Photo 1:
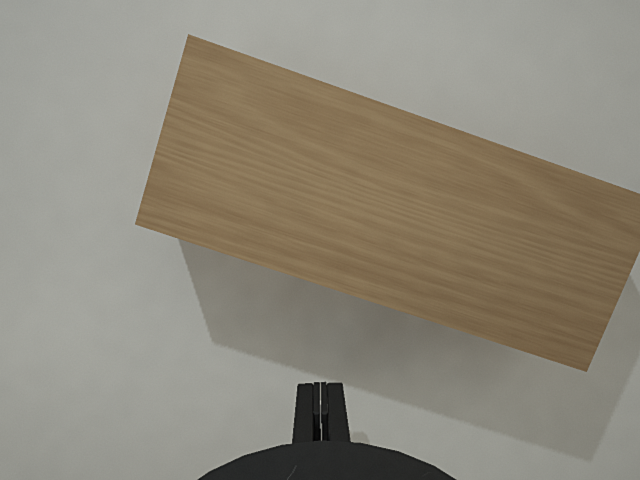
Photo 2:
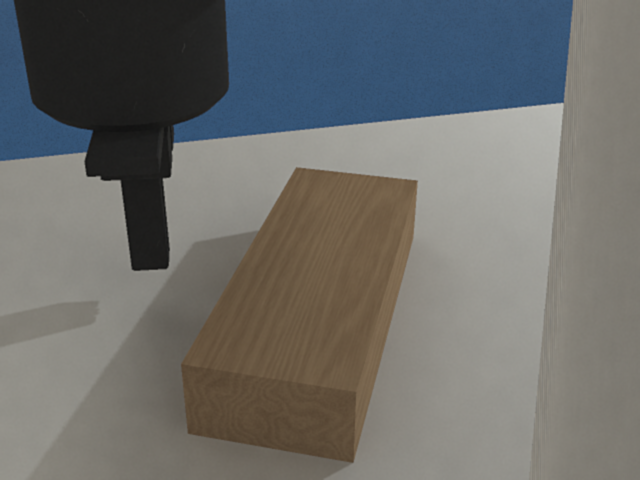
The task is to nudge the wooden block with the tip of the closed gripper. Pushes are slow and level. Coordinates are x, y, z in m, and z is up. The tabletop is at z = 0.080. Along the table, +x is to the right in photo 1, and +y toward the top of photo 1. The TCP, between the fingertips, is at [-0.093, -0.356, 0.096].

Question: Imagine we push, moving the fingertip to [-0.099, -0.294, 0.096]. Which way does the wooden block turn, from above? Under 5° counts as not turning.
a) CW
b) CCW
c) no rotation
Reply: a
